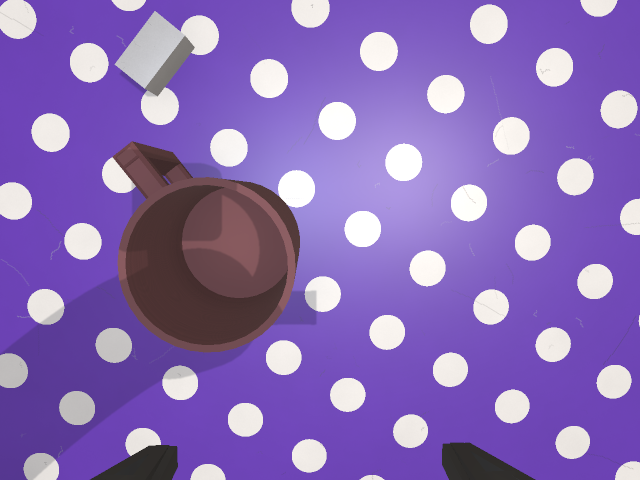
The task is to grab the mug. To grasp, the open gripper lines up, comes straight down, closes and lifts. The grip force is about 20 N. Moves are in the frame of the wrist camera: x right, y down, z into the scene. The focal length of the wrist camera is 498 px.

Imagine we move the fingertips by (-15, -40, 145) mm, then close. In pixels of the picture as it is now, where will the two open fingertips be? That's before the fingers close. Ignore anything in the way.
(228, 259) and (346, 259)

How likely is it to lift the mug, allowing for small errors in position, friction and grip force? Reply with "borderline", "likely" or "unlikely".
likely

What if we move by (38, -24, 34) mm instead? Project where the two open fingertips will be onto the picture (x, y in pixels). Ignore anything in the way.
(335, 326) and (538, 325)

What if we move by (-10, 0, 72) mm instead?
(206, 373) and (370, 372)
